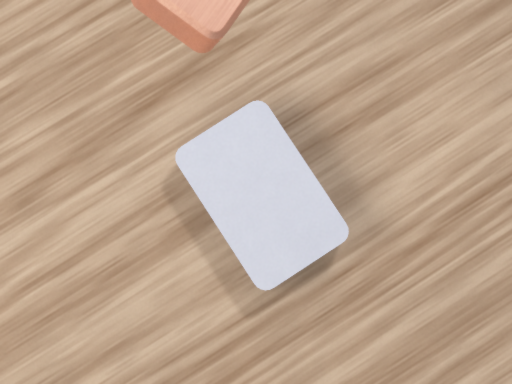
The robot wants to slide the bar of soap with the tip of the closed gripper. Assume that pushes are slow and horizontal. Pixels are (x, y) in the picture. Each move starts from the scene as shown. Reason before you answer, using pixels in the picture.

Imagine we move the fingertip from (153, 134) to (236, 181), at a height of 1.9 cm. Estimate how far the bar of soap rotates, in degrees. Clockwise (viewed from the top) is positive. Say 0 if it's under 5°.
Center of mass: (261, 196)
The line of the push goes through the center of mass.
That leaves almost no lever to turn it.
Answer: 0

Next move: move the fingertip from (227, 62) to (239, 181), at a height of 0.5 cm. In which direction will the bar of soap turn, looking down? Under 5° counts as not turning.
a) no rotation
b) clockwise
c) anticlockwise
Center of mass: (261, 196)
Looking along the push, its line passes 1.1 cm right of the center of mass.
Pushing on the right turns it counterclockwise.
Answer: c

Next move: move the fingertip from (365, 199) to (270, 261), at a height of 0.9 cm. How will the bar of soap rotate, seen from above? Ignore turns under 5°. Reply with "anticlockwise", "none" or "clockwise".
Center of mass: (261, 196)
Looking along the push, its line passes 3.3 cm left of the center of mass.
Pushing on the left turns it clockwise.
Answer: clockwise

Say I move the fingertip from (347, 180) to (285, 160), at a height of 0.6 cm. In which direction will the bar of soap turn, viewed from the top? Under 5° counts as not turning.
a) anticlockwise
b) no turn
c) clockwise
Center of mass: (261, 196)
Looking along the push, its line passes 2.5 cm right of the center of mass.
Pushing on the right turns it counterclockwise.
Answer: a

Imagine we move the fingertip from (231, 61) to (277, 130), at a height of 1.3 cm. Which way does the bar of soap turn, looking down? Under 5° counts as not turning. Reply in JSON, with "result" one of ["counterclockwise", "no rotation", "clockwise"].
Center of mass: (261, 196)
Looking along the push, its line passes 2.8 cm left of the center of mass.
Pushing on the left turns it clockwise.
Answer: {"result": "clockwise"}

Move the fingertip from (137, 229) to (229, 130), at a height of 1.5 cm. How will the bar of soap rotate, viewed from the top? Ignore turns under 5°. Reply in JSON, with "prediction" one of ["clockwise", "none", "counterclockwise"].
Center of mass: (261, 196)
Looking along the push, its line passes 3.8 cm left of the center of mass.
Pushing on the left turns it clockwise.
Answer: {"prediction": "clockwise"}
